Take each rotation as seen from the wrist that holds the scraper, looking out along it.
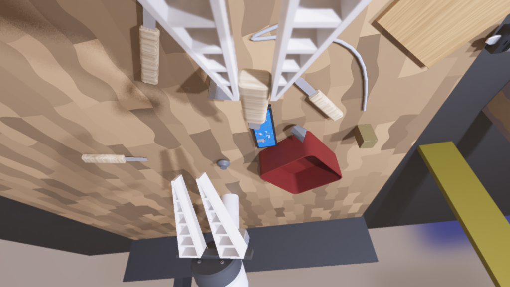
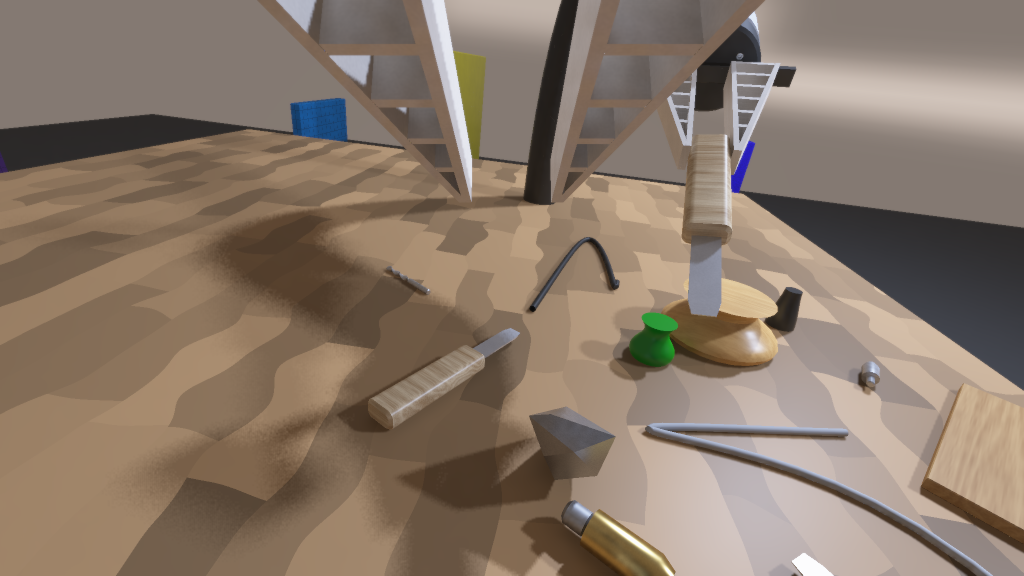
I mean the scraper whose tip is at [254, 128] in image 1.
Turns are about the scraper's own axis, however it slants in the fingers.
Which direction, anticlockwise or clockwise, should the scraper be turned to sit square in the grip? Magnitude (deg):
anticlockwise, 6.1°
